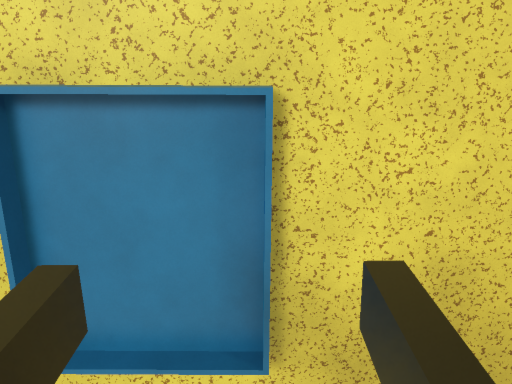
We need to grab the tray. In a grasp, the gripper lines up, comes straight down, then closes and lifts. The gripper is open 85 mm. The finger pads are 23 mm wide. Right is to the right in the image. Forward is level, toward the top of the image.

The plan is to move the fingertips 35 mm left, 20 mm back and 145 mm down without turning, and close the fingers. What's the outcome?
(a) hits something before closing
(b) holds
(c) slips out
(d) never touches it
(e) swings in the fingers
a
